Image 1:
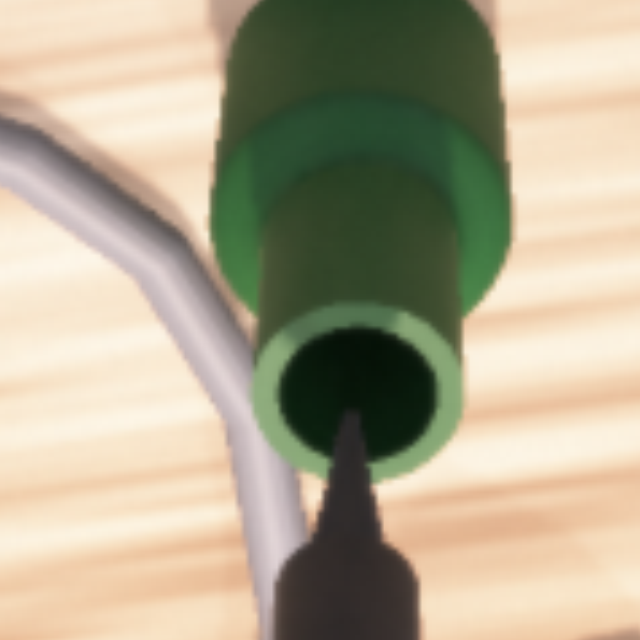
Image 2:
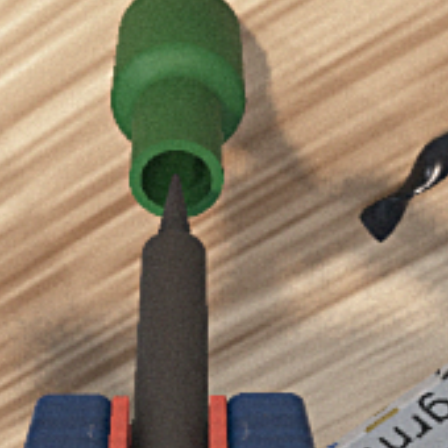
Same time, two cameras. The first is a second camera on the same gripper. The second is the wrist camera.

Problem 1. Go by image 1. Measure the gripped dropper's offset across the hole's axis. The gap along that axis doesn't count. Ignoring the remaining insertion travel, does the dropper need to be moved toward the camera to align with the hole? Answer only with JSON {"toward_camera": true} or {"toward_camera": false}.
{"toward_camera": true}

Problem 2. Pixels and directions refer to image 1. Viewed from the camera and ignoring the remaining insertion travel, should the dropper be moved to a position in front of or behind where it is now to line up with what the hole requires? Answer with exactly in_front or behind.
in_front
